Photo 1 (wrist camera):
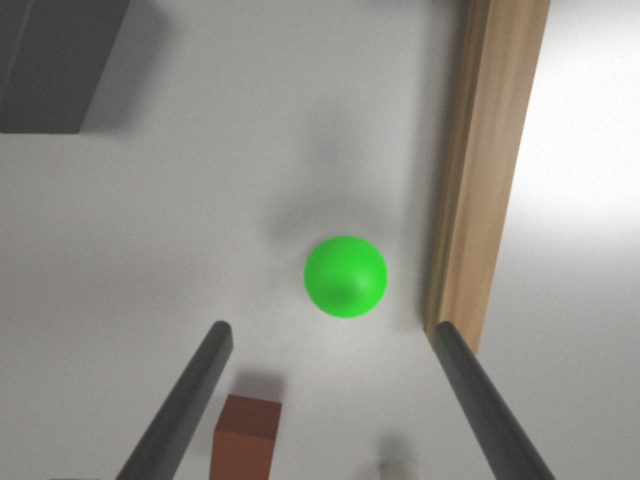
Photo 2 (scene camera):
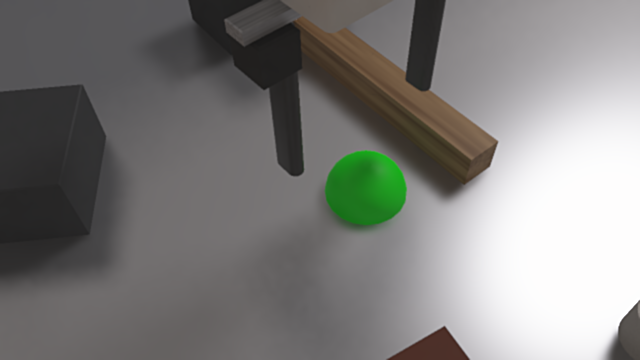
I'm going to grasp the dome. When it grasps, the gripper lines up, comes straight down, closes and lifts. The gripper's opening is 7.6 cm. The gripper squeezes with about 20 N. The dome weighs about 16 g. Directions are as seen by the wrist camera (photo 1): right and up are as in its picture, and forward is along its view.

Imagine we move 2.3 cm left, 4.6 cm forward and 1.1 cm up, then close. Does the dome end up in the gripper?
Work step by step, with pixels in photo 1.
Open fingertips: (213, 288) and (358, 288)
Their height above the table: 1.3 cm
Way in: a finger hits the dome at (362, 295).
Answer: No

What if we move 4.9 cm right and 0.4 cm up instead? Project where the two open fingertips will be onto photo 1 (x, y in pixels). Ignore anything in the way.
(361, 325) and (563, 326)

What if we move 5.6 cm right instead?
(378, 335) and (581, 336)

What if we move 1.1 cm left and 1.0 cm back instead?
(195, 344) and (411, 345)
